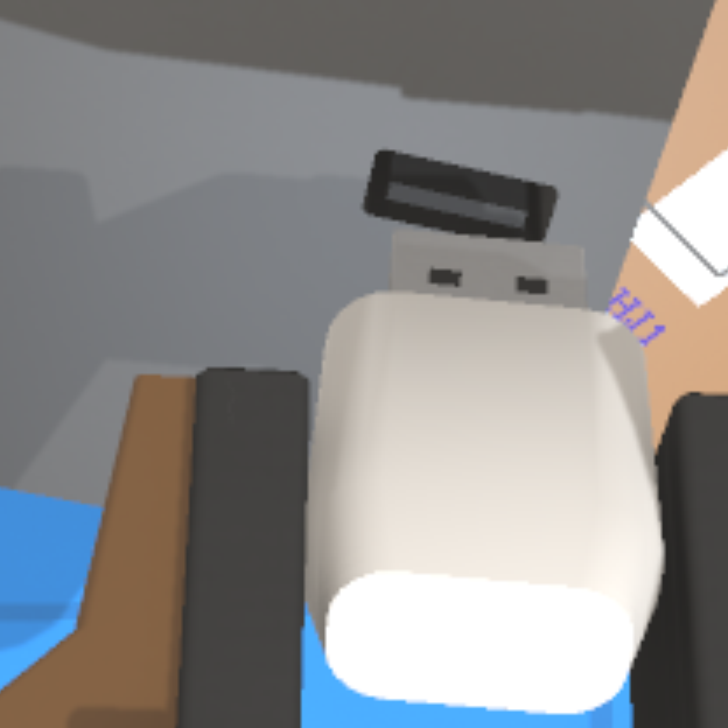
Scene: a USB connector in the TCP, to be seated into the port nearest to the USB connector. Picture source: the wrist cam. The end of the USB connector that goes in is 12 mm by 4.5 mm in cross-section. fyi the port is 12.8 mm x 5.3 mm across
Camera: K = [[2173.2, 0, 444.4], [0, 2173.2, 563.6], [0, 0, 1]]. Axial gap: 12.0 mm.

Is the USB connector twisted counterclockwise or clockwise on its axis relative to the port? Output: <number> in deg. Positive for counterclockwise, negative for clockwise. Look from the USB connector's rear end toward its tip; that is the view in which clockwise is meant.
+8
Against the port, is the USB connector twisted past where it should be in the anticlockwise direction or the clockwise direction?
anticlockwise
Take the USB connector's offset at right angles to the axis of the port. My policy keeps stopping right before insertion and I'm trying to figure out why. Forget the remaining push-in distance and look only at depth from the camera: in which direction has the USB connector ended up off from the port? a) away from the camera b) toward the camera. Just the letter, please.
b
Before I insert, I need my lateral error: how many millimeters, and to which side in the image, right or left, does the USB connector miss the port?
1.7 mm, right
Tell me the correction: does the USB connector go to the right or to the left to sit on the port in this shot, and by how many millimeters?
To the left, 1.7 millimeters
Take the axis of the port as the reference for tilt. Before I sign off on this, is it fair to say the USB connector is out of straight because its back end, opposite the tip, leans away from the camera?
No
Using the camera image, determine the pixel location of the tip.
[485, 266]
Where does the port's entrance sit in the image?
[460, 200]
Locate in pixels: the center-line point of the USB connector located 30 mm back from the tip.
[480, 555]
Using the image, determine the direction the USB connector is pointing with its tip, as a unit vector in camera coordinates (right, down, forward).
[0.02, -0.61, 0.79]
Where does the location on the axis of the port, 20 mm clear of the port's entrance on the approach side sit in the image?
[456, 373]
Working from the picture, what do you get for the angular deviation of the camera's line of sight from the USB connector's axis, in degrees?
30°
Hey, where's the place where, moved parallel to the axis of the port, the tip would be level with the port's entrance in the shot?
[486, 168]
